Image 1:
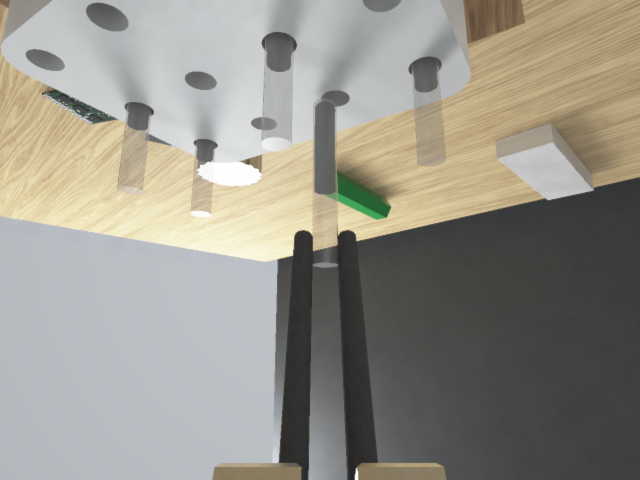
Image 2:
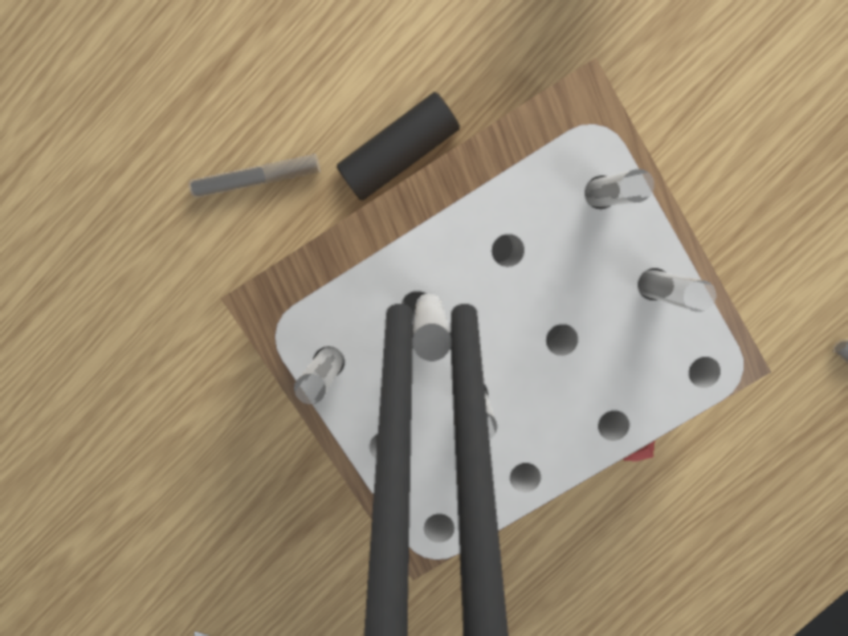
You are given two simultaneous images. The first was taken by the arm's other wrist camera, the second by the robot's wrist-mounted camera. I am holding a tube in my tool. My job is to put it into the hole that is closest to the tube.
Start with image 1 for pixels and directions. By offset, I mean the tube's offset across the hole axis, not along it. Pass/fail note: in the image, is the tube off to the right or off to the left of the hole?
Off to the left

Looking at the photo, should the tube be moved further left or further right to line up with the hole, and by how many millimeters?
Further right, 3.8 mm

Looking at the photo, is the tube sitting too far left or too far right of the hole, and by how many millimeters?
Too far left, 3.8 mm
